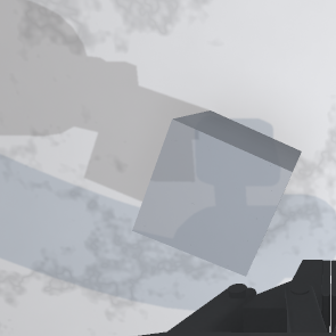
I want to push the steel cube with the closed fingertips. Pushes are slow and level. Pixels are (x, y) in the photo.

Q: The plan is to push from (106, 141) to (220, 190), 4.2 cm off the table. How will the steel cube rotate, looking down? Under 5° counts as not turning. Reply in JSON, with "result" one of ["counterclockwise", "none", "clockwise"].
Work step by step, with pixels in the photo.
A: In the photo, it goes mostly right.
The center of mass is at (226, 186). Projected to the push's height, it's at (222, 190).
The push's line passes through the center of mass.
Pushing right, through the center of mass, slides it with almost no turn.
Answer: {"result": "none"}
